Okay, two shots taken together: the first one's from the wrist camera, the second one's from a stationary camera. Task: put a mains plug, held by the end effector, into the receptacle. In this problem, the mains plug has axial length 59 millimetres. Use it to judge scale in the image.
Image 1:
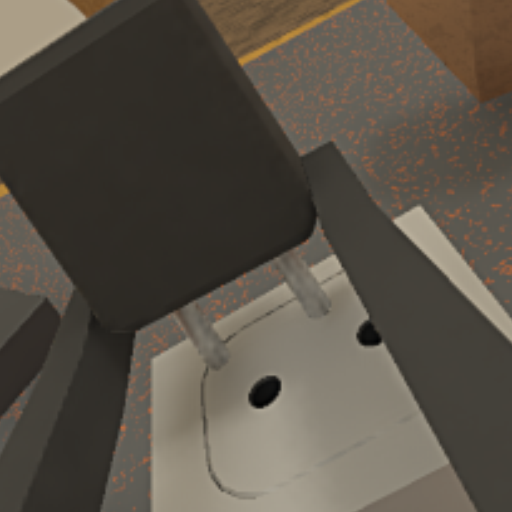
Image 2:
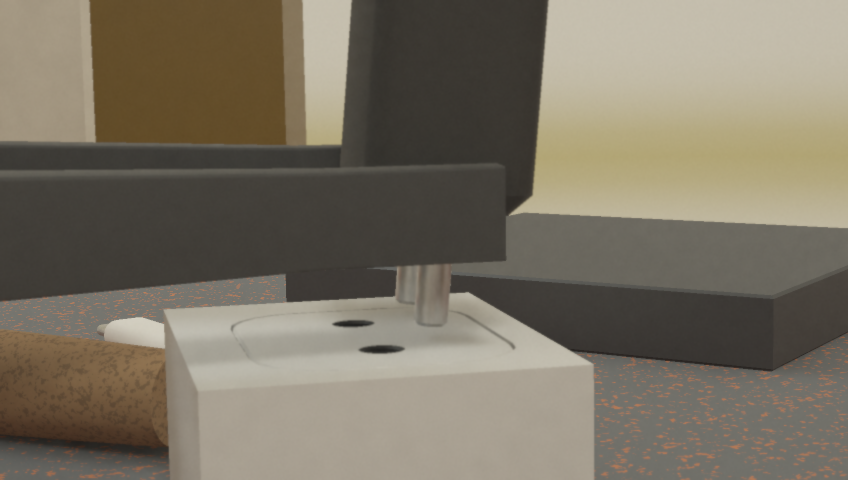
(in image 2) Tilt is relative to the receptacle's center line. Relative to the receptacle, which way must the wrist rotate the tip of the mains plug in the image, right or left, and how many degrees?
Right, 5 degrees

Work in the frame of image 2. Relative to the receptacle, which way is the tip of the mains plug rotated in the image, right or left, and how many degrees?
Left, 5 degrees

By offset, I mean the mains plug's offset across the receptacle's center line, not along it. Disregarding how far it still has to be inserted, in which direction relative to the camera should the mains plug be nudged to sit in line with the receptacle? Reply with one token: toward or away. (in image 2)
toward

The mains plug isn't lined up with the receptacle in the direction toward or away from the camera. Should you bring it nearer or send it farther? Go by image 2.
Nearer

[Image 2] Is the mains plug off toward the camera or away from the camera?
away from the camera

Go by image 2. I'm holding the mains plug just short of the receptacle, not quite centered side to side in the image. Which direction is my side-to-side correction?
Leftward.

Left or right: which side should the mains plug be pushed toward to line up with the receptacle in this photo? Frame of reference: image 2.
left

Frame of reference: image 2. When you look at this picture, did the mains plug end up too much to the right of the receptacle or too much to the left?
right
